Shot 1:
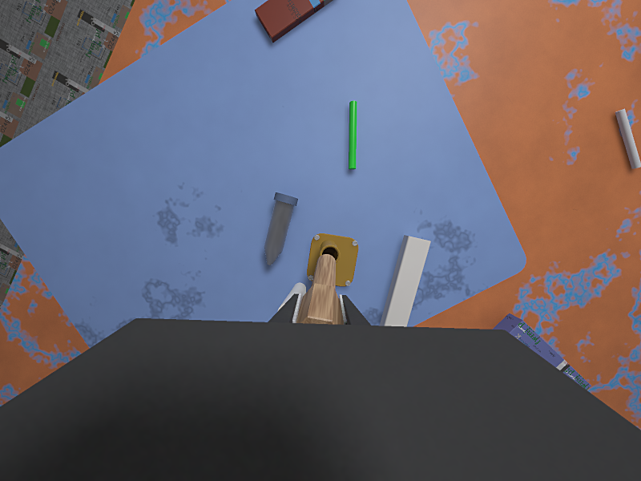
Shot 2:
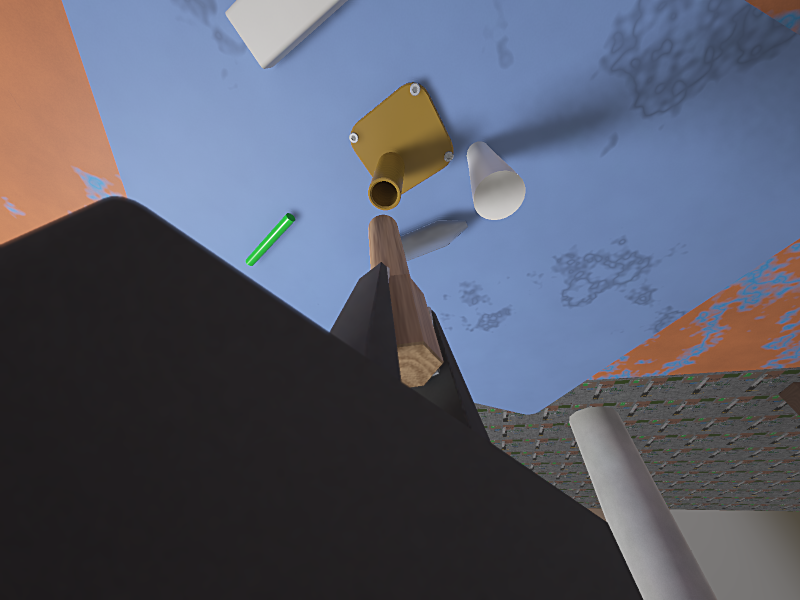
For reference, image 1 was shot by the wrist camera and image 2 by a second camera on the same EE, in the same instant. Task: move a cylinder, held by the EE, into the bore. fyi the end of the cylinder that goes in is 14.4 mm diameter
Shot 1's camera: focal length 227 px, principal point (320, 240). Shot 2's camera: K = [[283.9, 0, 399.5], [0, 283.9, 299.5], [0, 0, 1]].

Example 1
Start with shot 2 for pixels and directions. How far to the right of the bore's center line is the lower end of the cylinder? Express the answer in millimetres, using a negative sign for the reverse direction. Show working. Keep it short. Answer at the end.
Leading end at (383, 229), bore at (384, 194)
Gap along the axis ≈ 33.8 mm
Pushed straight in, it lands at (389, 199)
Its miss has a component of 5.5 px to the right
Scale that way ≈ 1.78 px/mm
Offset = 5.5 / 1.78 = 3.1 mm
=> 3.1

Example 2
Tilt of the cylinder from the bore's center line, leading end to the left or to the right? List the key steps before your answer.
Leading end at (383, 229)
50 mm back along its center line: (392, 290)
If it were straight, that would be at (368, 298)
The difference has a component of 21.0 px to the right
At about 2.86 px/mm, that's 21.0 / 2.86 = 7.3 mm
Its back end leans asin(7.3 / 50) = 8° that way, so its leading end points to the left
=> Left

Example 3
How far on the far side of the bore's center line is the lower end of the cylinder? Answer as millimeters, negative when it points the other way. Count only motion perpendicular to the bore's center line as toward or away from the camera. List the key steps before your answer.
Leading end at (383, 229), bore at (384, 194)
Gap along the axis ≈ 33.8 mm
Pushed straight in, it lands at (389, 199)
Its miss has a component of 3.5 px further from the camera
Scale that way ≈ 1.71 px/mm
Offset = 3.5 / 1.71 = 2.0 mm
=> 2.0

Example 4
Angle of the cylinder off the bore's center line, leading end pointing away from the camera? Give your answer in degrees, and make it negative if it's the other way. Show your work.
Leading end at (383, 229)
50 mm back along its center line: (392, 290)
If it were straight, that would be at (368, 298)
The difference has a component of 11.1 px nearer to the camera
At about 2.12 px/mm, that's 11.1 / 2.12 = 5.2 mm
Its back end leans asin(5.2 / 50) = 6° that way, so its leading end points further from the camera
=> 6

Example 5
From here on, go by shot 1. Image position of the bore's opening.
(329, 255)

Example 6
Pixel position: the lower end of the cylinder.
(326, 262)

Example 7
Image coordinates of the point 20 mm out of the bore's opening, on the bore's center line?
(330, 259)

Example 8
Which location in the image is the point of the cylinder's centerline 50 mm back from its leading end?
(322, 296)

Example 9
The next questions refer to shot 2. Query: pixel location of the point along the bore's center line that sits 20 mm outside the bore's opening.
(380, 210)

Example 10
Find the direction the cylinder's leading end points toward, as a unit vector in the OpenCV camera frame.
[-0.11, -0.62, 0.77]

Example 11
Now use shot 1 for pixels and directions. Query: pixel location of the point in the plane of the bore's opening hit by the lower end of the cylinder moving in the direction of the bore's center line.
(325, 255)
